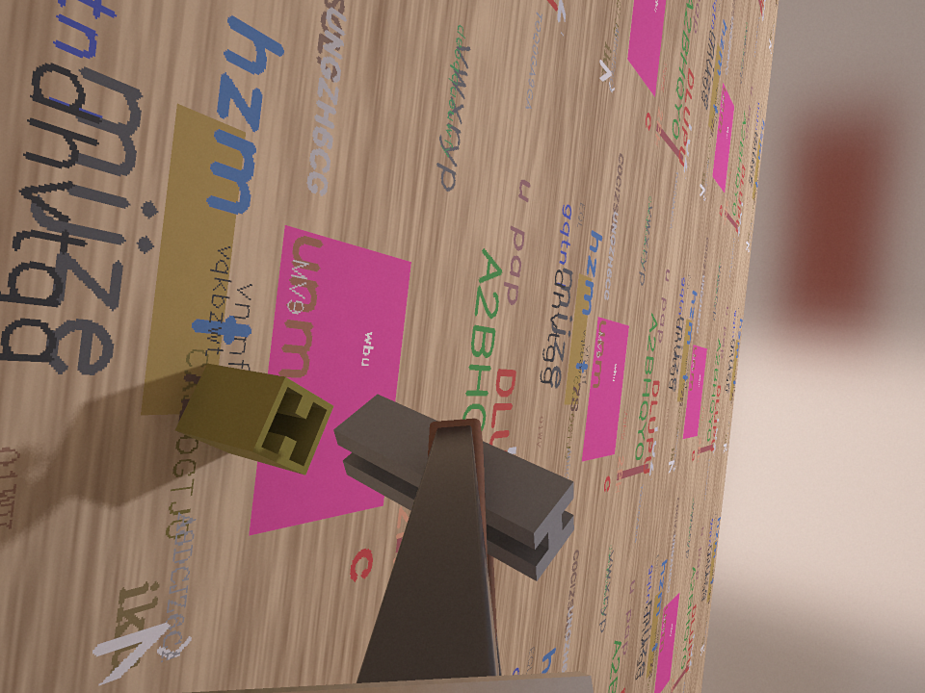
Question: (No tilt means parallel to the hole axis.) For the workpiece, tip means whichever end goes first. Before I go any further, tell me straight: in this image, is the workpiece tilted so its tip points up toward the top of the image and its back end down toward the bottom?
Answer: Yes
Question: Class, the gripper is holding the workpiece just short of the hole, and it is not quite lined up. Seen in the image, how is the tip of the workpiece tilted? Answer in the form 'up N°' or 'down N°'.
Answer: up 11°
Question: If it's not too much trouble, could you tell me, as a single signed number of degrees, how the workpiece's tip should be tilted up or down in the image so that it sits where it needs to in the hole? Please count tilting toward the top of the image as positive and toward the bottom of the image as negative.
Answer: -11°
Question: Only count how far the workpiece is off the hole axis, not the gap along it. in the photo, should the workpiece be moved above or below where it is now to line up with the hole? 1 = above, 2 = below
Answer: 2
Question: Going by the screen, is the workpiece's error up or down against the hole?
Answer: The error is up on the screen.
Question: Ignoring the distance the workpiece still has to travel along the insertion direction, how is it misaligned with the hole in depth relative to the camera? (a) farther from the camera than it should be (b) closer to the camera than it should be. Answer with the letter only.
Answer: a
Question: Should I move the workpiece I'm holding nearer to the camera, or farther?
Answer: I should move it nearer.
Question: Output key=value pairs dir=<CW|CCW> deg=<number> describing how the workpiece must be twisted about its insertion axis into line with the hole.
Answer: dir=CCW deg=31
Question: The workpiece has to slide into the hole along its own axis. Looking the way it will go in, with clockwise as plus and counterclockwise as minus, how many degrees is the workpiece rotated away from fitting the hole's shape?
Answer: +31°
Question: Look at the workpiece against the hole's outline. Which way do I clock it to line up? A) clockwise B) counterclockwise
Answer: B
